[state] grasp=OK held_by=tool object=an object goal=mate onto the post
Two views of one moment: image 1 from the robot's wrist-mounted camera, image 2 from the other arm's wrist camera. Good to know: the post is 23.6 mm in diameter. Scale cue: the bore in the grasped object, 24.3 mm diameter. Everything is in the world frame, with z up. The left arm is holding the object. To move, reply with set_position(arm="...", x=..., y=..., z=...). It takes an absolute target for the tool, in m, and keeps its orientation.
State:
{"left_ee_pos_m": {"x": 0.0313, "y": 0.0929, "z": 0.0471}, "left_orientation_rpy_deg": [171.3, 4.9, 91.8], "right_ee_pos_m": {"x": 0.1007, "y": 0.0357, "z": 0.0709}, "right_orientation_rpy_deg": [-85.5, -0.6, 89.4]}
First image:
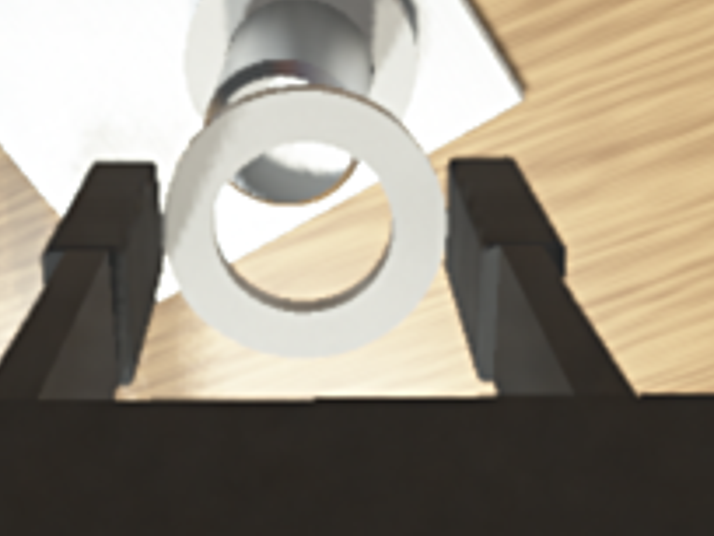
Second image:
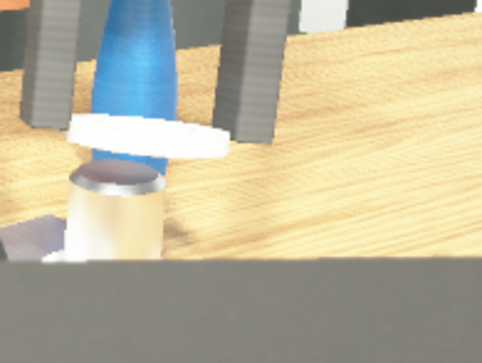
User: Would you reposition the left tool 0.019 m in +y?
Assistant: set_position(arm="left", x=0.0313, y=0.1119, z=0.0471)
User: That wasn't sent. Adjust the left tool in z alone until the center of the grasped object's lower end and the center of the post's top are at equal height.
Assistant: set_position(arm="left", x=0.0313, y=0.0929, z=0.0380)
